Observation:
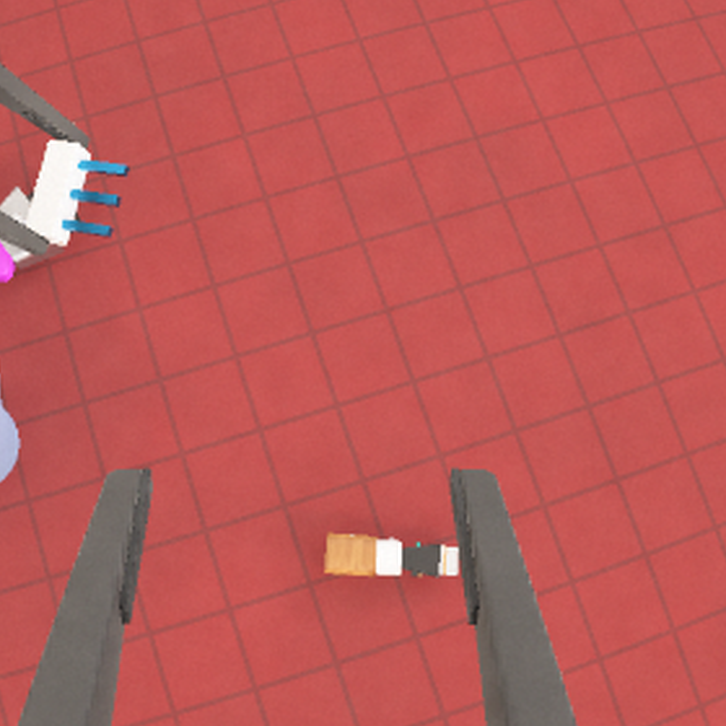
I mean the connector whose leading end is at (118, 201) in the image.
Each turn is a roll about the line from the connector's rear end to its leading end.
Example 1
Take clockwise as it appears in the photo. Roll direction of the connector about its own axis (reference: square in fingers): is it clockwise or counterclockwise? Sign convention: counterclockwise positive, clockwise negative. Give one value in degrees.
11
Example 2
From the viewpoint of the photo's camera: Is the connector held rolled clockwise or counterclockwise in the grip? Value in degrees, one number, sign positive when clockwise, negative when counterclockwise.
-11
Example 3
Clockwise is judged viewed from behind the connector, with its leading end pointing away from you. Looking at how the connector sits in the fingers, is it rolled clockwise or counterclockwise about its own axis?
clockwise
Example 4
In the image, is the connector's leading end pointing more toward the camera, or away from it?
toward
